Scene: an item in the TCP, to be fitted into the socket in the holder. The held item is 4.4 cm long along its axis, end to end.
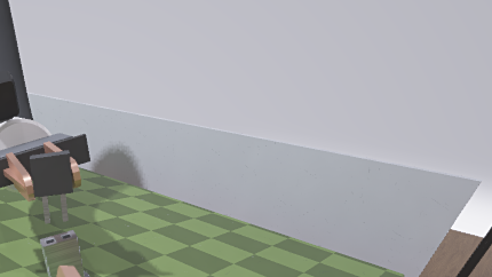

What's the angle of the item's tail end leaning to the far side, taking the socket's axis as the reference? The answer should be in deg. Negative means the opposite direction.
7
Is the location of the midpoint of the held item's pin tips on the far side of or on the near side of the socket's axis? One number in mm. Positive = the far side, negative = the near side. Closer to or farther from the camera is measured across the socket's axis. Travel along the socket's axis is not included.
-9
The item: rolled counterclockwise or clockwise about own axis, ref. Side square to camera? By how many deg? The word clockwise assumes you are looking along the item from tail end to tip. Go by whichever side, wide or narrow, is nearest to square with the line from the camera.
Clockwise, 1°
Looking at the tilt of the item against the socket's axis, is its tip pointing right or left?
Left
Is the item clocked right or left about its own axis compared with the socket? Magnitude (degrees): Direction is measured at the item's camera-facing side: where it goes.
Left, 11°
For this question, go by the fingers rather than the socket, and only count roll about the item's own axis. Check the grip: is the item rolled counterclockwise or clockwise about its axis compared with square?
Clockwise
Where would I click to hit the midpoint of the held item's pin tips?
(56, 221)
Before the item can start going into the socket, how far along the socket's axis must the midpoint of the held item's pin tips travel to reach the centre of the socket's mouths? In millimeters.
17 mm
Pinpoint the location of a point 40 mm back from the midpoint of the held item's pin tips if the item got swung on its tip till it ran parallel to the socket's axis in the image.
(44, 163)
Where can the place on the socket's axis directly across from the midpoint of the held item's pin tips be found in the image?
(53, 216)
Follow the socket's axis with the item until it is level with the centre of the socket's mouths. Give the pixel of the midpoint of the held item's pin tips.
(61, 243)
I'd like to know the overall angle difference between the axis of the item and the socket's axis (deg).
9°
